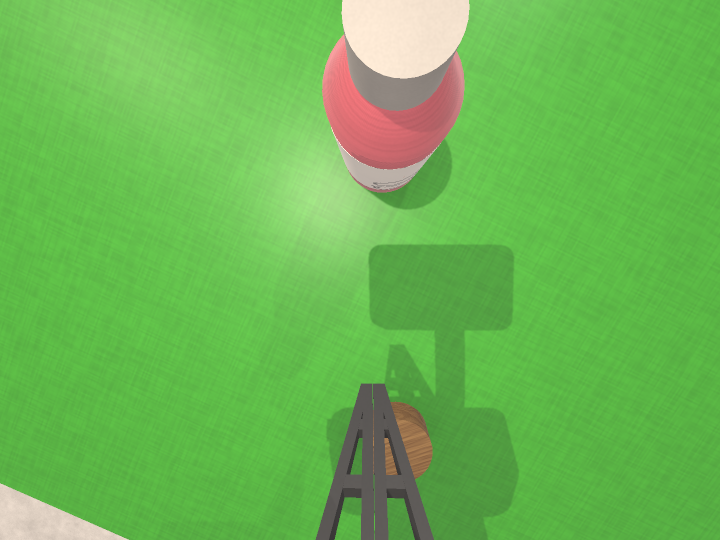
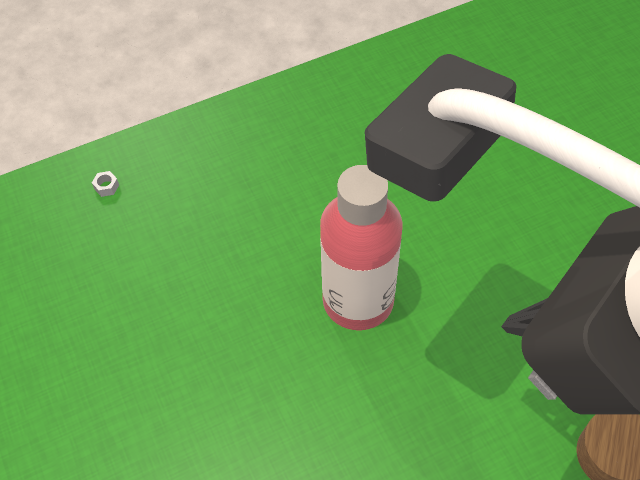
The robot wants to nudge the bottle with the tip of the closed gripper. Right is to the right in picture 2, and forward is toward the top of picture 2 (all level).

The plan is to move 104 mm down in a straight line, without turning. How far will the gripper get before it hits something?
About 99 mm
